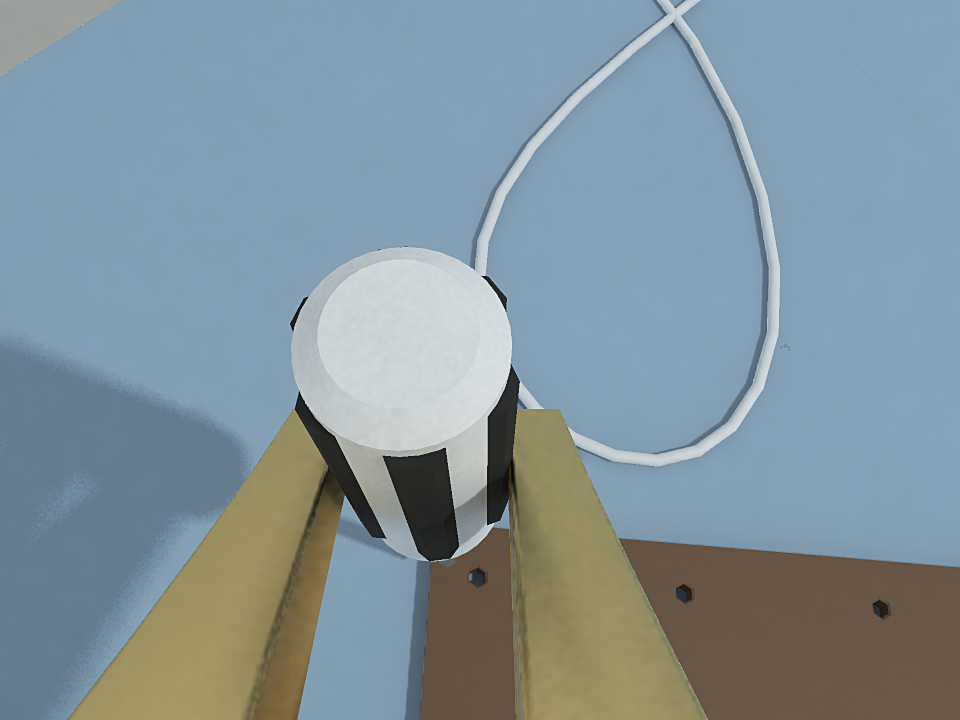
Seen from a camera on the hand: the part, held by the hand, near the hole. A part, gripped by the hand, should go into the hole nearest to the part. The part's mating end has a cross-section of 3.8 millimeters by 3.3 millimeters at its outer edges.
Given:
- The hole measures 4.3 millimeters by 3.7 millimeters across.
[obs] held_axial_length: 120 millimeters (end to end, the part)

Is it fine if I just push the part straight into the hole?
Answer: No. Tilt the part's top 8° to the right and 4° toward the top of the picture, pivoting on its leading end. Turn it 3° clockwise, as seen from its top. Move the part 7.7 mm to the right and 1.6 mm toward the bottom of the picture. Then guide it straight in.
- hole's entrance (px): (477, 576)
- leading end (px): (447, 558)
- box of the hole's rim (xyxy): [469, 567, 486, 585]
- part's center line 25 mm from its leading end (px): (442, 535)
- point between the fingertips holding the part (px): (428, 436)
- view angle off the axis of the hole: 15°
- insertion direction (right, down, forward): [-0.15, 0.44, 0.89]
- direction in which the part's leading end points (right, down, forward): [0.00, 0.38, 0.92]
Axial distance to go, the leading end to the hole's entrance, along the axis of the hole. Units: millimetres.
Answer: Hard to tell from nearly end-on: probably 0 to 12 mm. A side view would settle it.
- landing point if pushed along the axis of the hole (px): (443, 568)
